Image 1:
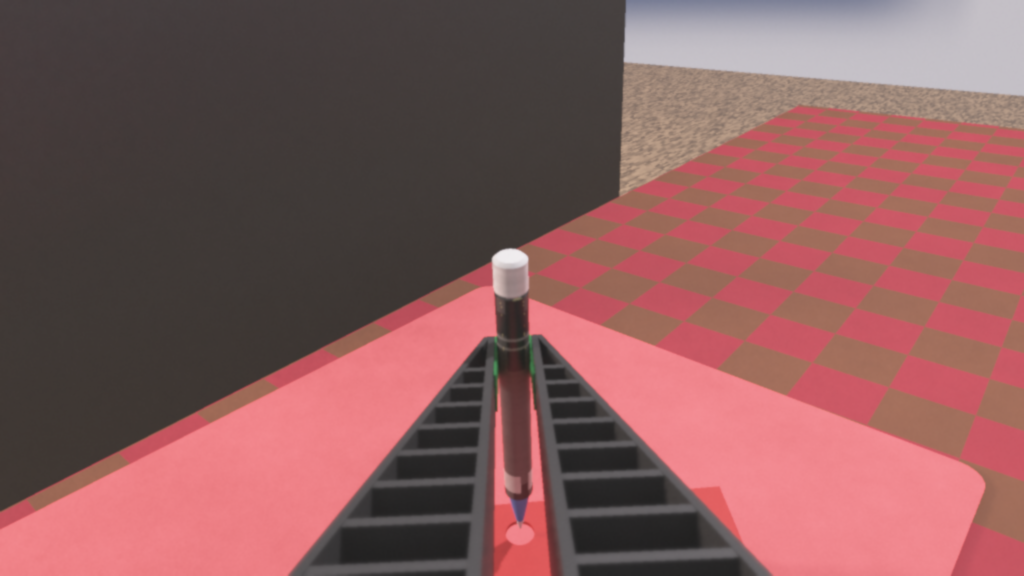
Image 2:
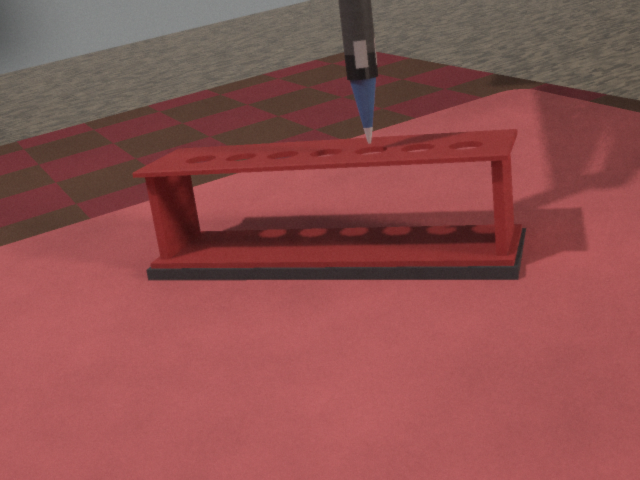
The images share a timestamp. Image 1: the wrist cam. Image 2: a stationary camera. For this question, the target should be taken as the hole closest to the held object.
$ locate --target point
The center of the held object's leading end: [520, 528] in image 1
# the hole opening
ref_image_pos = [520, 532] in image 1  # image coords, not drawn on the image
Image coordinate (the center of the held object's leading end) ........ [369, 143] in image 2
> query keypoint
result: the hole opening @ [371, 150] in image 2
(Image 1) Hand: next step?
It's lined up and straight, so push it straight in.
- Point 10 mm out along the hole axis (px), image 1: [519, 513]
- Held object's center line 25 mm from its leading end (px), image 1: [518, 477]
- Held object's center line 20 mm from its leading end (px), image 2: [362, 75]
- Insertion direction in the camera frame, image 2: [0.12, 0.94, 0.31]
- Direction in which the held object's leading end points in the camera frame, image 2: [0.12, 0.94, 0.31]
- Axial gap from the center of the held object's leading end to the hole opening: 2.2 mm
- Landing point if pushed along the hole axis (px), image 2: [370, 150]
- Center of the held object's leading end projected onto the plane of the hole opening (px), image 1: [520, 532]
